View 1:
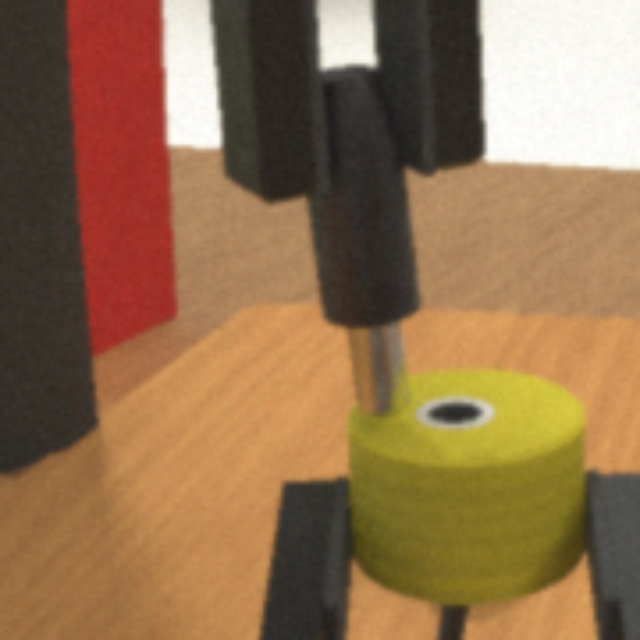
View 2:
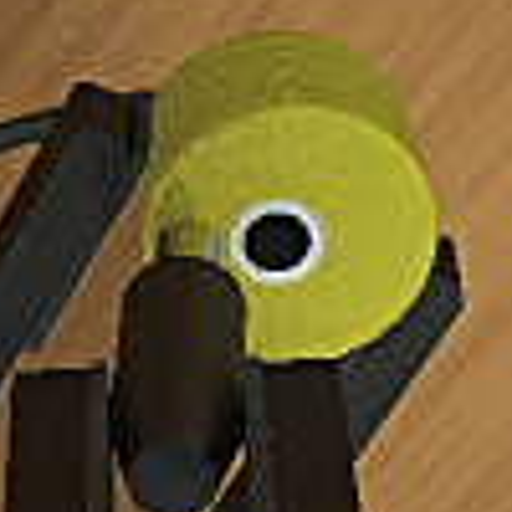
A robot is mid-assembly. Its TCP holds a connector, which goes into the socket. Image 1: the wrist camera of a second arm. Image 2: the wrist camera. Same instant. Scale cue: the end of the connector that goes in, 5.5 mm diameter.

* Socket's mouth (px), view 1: (455, 413)
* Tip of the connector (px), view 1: (385, 409)
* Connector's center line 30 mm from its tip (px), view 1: (348, 125)
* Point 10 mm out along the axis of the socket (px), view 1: (452, 322)
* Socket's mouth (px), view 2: (276, 242)
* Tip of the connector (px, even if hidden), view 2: (188, 243)
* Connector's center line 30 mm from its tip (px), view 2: (175, 442)
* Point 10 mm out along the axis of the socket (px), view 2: (287, 302)
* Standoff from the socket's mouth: 1.6 mm
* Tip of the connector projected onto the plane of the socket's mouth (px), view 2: (187, 233)
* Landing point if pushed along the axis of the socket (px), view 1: (385, 424)

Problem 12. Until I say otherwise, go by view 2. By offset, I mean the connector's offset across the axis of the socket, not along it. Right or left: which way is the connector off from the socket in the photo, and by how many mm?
Left, 7.2 mm

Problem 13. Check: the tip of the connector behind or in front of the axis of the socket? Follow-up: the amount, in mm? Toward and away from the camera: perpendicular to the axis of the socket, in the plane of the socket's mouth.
In front, 1.9 mm

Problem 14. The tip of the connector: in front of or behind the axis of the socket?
In front

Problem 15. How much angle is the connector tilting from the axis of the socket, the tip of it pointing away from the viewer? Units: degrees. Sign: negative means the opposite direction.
1.1

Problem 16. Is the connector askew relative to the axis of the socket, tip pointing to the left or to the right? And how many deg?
Right, 4.6 degrees

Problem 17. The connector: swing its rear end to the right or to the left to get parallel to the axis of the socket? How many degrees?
Right, 4.6 degrees
